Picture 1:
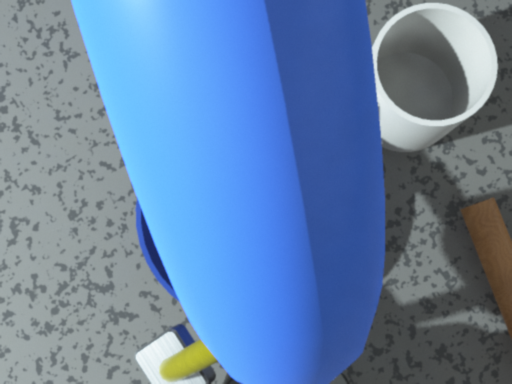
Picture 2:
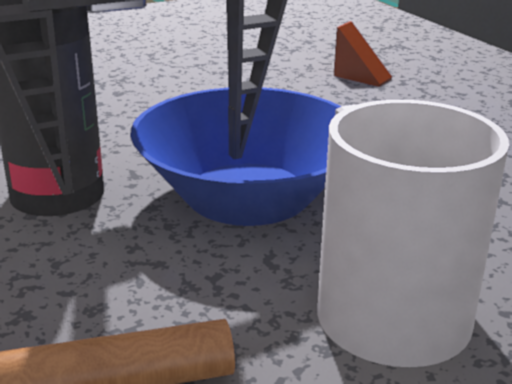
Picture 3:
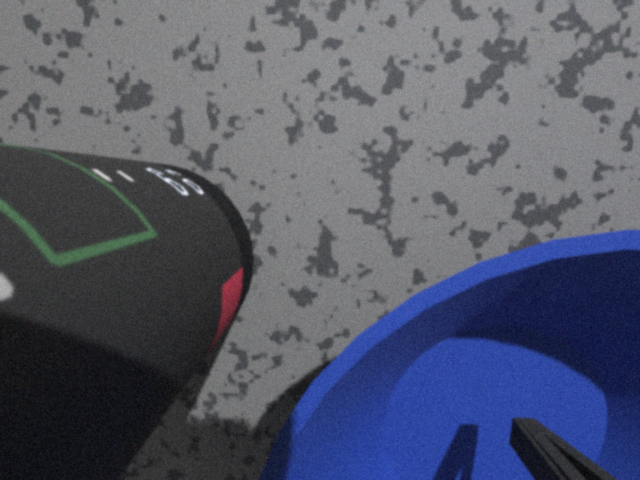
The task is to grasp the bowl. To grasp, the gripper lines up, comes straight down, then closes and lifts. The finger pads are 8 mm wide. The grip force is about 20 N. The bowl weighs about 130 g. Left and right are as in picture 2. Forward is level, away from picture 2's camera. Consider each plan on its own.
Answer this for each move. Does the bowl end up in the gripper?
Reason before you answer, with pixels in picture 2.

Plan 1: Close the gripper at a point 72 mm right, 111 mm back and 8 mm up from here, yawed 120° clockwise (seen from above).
Open fingertips: [270, 331] and [277, 209]
Their height above the table: 30 mm
Way in: a finger hits the bowl at [274, 182].
Answer: No.

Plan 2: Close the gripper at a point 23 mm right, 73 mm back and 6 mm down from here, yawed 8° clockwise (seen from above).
Open fingertips: [83, 260] and [271, 229]
Their height above the table: 15 mm
Way in: a finger hits the bowl at [274, 179].
Answer: No.
